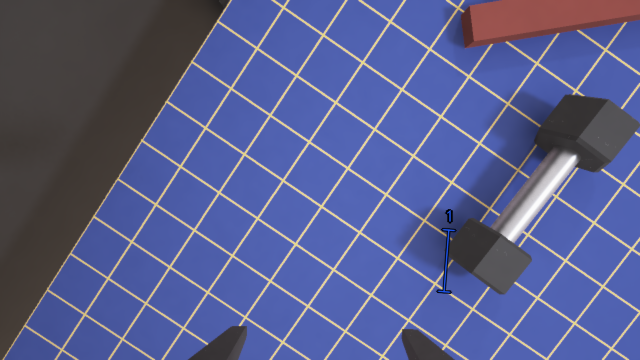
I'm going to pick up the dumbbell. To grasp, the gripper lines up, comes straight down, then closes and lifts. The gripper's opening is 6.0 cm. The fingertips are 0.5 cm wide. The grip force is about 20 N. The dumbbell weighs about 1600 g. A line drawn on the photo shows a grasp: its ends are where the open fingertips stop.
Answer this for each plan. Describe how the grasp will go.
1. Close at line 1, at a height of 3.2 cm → A finger catches its edge, and pushes it aside.
